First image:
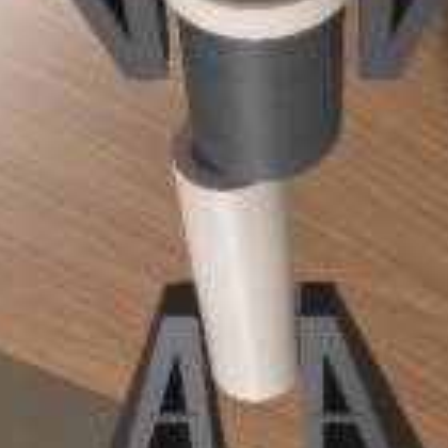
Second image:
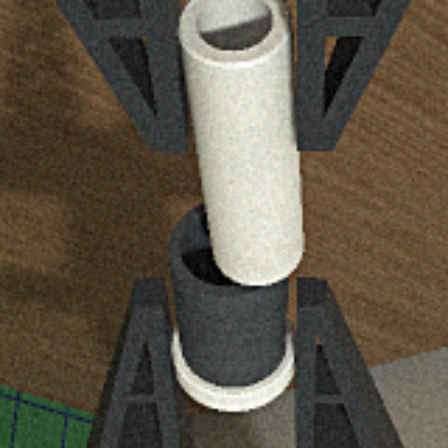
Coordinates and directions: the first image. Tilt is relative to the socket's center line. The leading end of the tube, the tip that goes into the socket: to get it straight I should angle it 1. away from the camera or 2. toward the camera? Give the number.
2
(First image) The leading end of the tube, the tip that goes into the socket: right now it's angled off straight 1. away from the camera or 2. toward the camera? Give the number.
1
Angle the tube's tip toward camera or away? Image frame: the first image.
toward
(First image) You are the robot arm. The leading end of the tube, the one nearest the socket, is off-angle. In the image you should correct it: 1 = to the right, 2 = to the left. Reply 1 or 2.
1
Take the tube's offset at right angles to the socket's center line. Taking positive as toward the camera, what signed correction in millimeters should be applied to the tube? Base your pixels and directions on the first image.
-1.5 mm
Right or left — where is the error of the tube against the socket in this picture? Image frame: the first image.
Left
